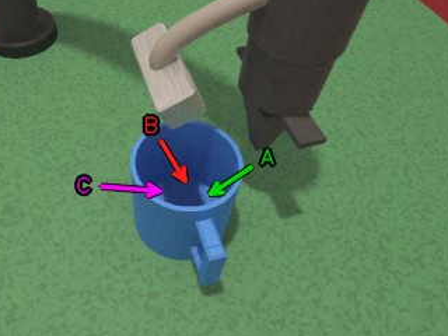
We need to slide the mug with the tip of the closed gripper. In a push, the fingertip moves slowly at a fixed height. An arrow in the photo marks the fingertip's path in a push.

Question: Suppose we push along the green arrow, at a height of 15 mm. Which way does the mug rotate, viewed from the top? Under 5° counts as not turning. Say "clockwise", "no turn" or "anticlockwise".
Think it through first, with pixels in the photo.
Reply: The push goes from [251, 167] to [210, 193].
In the photo, it goes mostly left.
The center of mass is at [184, 201]. Projected to the push's height, it's at [183, 212].
The push's line passes through the center of mass.
Pushing left, through the center of mass, slides it with almost no turn.
Answer: no turn
